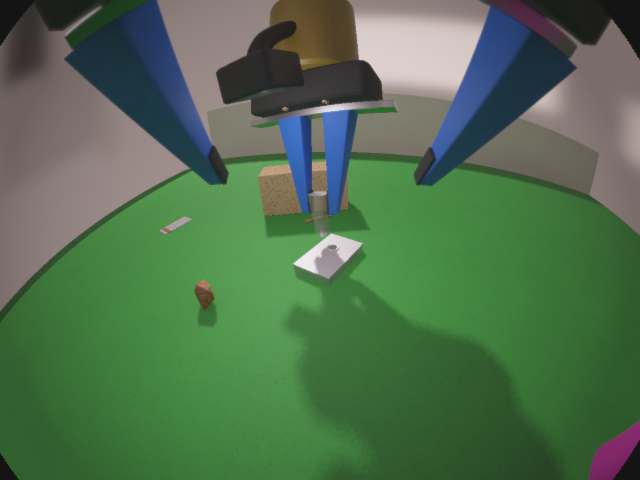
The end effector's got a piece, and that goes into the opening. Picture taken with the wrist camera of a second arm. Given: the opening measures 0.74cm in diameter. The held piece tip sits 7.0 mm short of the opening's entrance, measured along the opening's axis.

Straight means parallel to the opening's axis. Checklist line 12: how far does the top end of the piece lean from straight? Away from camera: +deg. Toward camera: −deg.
7.0°
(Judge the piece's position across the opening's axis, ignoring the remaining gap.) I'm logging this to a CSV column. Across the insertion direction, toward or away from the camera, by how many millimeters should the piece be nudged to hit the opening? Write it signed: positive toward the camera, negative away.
7.7
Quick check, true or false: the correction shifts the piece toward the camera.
True
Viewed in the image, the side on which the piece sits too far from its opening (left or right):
Left
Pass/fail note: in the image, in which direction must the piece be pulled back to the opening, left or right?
Right
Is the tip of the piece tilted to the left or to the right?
The tip is tilted to the right.
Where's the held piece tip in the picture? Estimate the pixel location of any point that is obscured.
[322, 235]
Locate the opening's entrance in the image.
[332, 246]
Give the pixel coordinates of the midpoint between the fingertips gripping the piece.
[320, 213]
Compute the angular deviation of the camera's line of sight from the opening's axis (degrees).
56.6 degrees
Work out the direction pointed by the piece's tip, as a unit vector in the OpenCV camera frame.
[0.10, 0.89, 0.45]
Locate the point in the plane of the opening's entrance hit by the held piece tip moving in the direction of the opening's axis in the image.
[323, 242]
